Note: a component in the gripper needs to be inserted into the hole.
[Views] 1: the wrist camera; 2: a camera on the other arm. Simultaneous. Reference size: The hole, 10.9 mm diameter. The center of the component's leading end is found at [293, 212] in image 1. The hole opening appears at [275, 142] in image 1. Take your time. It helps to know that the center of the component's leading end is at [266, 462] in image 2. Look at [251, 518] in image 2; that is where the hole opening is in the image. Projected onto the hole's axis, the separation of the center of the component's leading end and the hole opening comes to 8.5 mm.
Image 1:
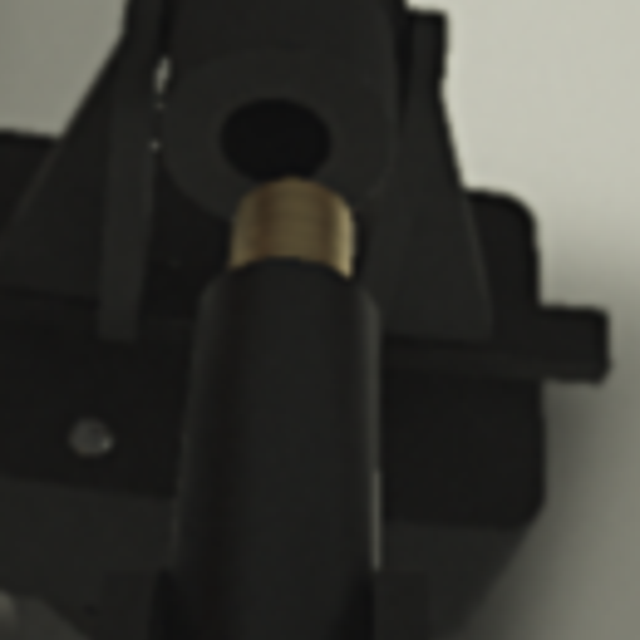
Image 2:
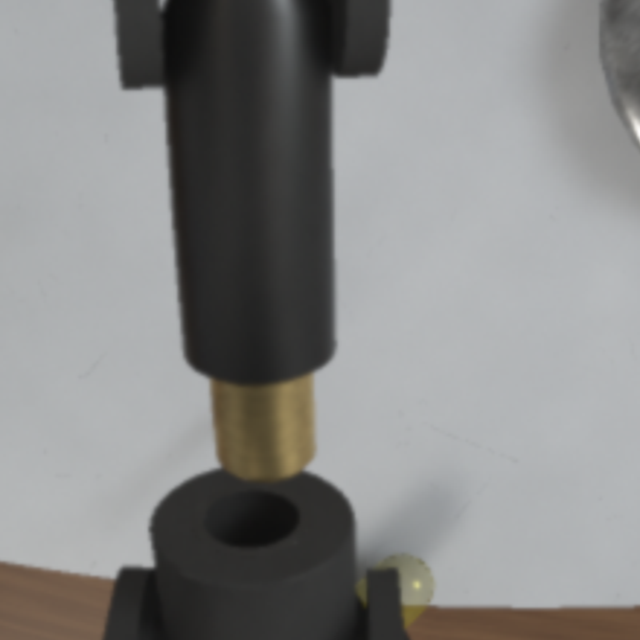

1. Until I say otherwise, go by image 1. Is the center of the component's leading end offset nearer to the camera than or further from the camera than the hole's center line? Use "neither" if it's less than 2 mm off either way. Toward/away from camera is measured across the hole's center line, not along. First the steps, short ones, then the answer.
Image 1: tip at [293, 212], hole at [275, 142]
Image 2: tip at [266, 462], hole at [251, 518]
Let g be the gap along the axis, d the offset away from image 1's camera, and s the offset to the right in image 1
s ≈ 2.2 mm
In image 1 it looks 6.4 mm out along the axis: 0.64 g + 0.77 d - 0.01 s = 6.4
In image 2 it looks 5.9 mm out along the axis: 0.79 g - 0.61 d - 0.03 s = 5.9
Solving: g = 8.5 mm, d = 1.3 mm
=> neither
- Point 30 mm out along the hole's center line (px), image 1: [257, 372]
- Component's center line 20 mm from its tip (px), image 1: [284, 371]
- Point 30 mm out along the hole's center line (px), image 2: [234, 274]
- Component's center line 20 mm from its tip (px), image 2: [256, 292]
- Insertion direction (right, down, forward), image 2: [0.01, 0.96, 0.28]
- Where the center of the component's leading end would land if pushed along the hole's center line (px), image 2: [271, 524]
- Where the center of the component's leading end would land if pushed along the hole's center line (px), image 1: [297, 154]

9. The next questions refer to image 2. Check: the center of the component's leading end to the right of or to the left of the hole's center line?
Right

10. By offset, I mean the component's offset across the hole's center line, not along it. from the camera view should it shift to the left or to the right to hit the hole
to the left
